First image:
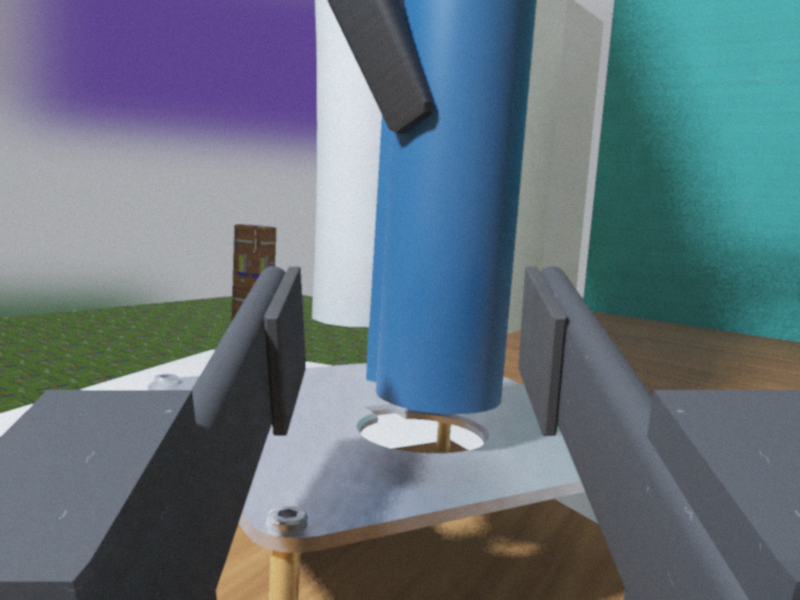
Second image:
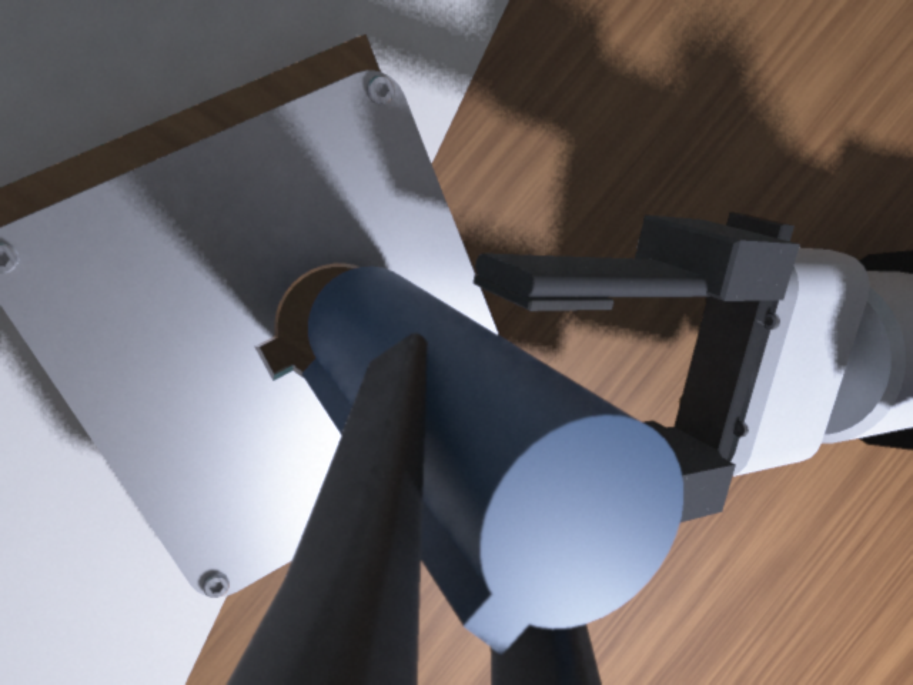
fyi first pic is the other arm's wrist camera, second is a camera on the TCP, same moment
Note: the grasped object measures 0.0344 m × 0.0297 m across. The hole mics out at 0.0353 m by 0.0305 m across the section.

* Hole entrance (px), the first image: (422, 429)
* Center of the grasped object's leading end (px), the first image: (438, 394)
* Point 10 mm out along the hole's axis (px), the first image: (425, 389)
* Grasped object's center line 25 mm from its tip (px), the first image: (446, 290)
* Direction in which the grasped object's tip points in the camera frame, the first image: [-0.06, 0.99, 0.14]
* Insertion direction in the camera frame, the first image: [-0.06, 0.99, 0.14]
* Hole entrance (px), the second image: (338, 325)
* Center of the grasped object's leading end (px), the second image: (367, 325)
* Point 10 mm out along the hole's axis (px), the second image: (347, 335)
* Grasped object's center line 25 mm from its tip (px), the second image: (398, 353)
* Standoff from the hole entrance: 10.3 mm
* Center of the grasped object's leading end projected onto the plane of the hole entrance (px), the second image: (357, 316)
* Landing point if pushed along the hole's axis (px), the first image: (435, 436)
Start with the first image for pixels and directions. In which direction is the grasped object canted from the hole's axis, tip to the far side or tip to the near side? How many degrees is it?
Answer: 0.0 deg
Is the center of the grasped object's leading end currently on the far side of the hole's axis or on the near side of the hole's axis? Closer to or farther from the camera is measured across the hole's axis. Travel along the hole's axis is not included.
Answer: Near side
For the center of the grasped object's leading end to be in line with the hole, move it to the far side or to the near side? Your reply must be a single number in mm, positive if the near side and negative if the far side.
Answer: -4.5
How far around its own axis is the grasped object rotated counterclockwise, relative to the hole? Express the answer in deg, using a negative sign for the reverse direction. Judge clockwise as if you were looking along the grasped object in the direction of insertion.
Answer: 20.3
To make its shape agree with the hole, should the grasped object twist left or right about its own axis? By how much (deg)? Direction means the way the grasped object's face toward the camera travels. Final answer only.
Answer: 20.3 deg left
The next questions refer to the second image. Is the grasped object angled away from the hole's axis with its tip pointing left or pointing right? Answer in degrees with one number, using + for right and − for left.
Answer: 0.0
